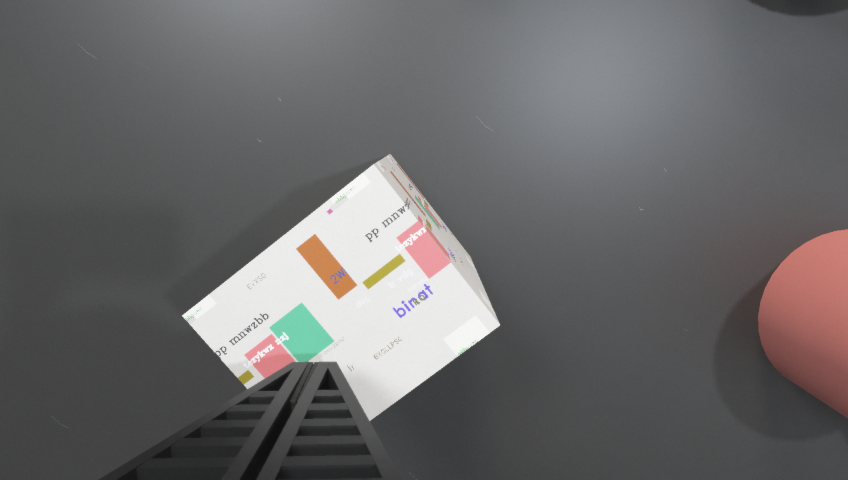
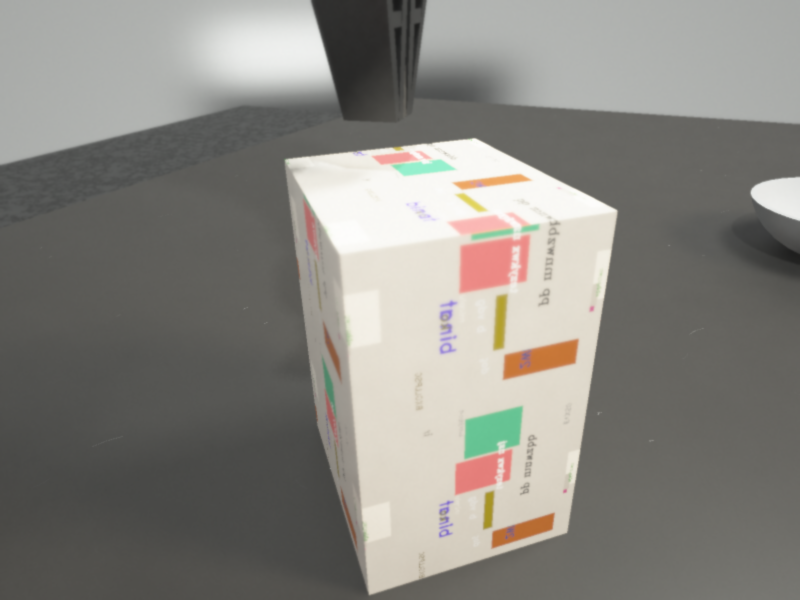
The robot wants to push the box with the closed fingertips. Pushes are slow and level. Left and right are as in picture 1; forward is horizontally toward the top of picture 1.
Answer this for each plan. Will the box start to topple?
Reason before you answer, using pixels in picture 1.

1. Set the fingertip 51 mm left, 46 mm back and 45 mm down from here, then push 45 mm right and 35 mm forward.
Center of mass: (358, 279)
Path: (196, 456) to (322, 361)
The push is 61 mm up, and the edge of the base is 35 mm past the center of mass.
Tipping takes table friction over about 0.6, and most tables have less.
Answer: No
